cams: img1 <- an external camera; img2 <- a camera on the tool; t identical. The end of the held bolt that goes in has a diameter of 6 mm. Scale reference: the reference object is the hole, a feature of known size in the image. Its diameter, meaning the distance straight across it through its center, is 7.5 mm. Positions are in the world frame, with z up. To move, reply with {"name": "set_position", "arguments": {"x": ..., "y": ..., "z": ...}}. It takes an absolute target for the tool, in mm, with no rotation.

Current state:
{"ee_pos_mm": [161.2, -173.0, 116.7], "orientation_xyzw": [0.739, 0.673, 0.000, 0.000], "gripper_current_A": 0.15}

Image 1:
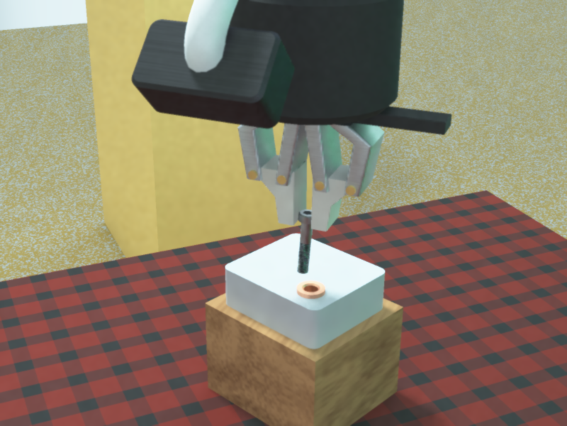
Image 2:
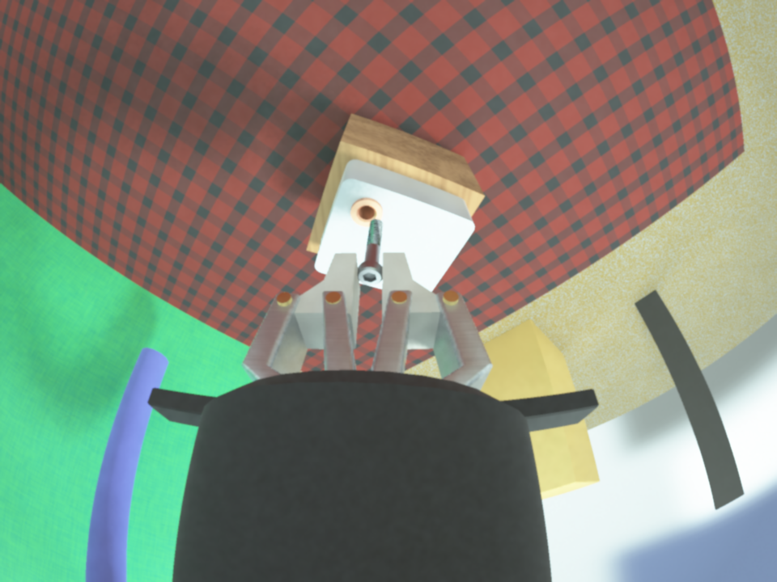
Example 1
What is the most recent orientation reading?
[0.739, 0.673, 0.000, 0.000]
